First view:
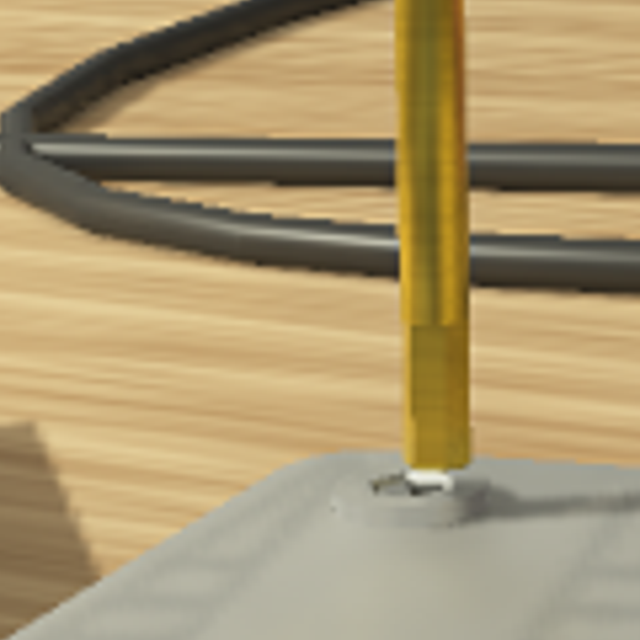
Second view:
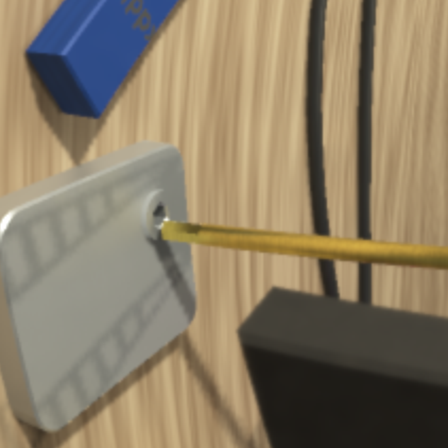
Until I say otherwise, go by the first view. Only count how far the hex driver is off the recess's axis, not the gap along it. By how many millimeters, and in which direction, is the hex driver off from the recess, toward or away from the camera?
2 mm toward the camera
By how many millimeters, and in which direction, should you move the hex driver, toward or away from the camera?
2 mm away from the camera
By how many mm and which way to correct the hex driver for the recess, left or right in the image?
2 mm left
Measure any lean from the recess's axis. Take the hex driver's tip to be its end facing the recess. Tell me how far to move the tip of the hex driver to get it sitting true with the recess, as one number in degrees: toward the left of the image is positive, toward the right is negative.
-3°
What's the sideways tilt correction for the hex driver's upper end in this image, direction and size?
Left, 3°
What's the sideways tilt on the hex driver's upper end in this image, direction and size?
Right, 3°
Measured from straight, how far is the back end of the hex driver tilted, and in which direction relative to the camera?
7°, away from the camera
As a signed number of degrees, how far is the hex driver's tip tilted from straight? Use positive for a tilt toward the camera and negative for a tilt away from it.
+7°
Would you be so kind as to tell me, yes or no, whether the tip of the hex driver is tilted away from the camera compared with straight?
No
